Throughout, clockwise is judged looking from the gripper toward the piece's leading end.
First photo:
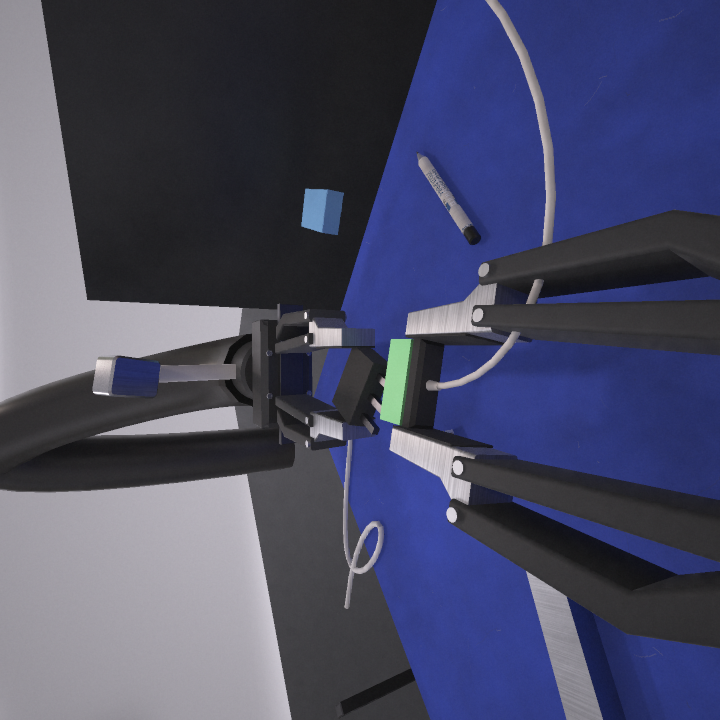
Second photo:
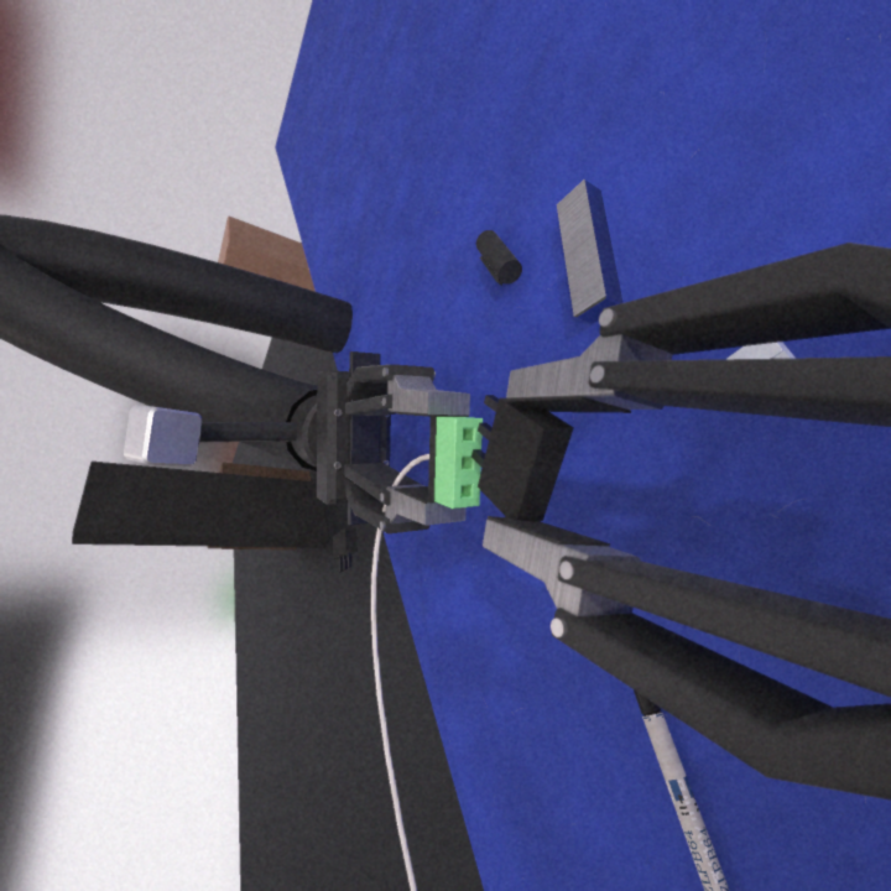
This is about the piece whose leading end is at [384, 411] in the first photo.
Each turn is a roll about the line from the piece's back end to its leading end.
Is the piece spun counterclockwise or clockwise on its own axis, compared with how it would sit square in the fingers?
counterclockwise
